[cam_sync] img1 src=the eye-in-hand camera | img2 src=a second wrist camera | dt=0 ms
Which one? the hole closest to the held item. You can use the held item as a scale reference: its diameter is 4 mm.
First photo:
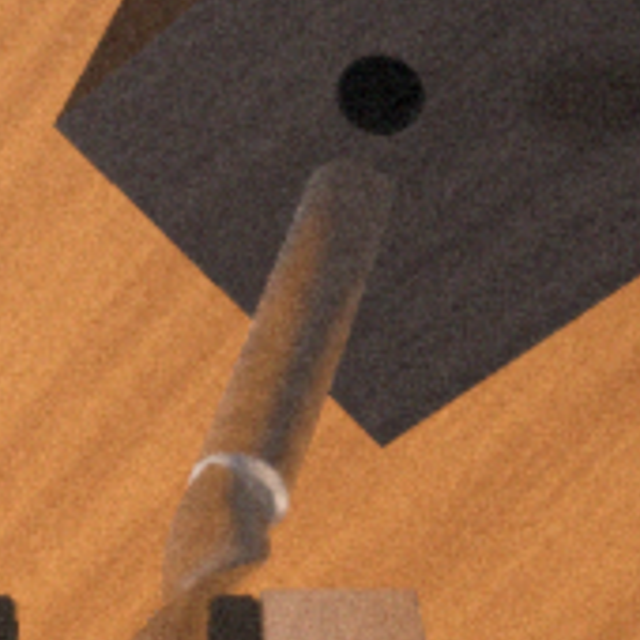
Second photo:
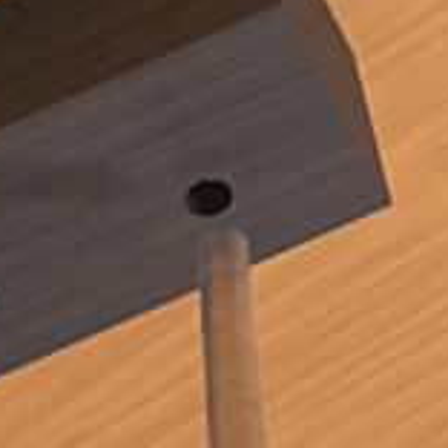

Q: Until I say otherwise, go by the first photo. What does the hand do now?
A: Shift the held item 1.7 mm nearer to the camera. Then slide it straight in.

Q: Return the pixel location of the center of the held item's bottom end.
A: (351, 193)

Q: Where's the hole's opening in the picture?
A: (380, 95)

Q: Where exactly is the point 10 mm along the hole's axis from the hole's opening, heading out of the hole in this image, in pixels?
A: (344, 199)

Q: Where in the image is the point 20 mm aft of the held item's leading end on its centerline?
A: (258, 440)

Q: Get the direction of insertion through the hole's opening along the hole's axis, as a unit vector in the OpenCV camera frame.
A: [0.24, -0.58, 0.78]

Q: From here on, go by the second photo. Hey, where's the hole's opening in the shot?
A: (208, 198)

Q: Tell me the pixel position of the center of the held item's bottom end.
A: (221, 242)

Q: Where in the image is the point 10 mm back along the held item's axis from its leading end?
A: (230, 350)

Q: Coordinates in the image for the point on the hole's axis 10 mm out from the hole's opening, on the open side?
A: (213, 293)

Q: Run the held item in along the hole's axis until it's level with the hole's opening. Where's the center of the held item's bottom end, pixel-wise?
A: (218, 183)

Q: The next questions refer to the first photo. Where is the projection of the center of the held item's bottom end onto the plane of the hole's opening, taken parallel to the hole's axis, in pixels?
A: (373, 126)

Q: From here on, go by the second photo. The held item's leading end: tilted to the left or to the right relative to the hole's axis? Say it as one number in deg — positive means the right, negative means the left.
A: -1
